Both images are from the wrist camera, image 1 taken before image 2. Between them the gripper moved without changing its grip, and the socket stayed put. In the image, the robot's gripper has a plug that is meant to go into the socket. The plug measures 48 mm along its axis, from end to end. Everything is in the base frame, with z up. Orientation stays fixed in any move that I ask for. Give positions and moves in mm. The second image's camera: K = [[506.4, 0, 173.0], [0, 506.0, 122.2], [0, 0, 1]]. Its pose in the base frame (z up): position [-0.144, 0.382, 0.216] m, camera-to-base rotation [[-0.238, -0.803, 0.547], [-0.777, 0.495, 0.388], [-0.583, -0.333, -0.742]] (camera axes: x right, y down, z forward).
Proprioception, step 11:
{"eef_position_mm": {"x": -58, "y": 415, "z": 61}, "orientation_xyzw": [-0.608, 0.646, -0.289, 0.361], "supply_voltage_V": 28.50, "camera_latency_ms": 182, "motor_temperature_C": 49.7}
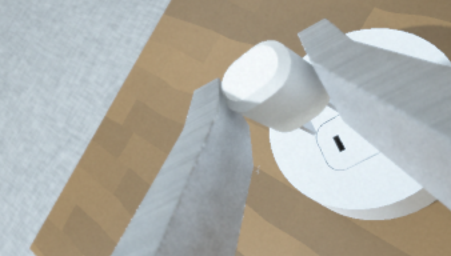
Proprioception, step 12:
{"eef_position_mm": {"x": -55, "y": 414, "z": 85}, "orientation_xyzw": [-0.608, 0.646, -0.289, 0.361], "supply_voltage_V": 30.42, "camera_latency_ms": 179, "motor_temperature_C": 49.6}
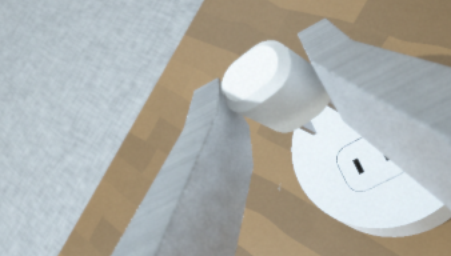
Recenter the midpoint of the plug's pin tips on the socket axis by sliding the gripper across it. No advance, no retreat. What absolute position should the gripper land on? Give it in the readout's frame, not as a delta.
{"x": -54, "y": 414, "z": 85}
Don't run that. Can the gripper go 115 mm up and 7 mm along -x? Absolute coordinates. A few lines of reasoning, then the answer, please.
Now at {"x": -55, "y": 414, "z": 85}
Move by {"x": -7, "y": 0, "z": 115}
x: -55 - 7 = -62
y: 414 + 0 = 414
z: 85 + 115 = 200
=> {"x": -62, "y": 414, "z": 200}
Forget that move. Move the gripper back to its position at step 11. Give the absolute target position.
{"x": -58, "y": 415, "z": 61}
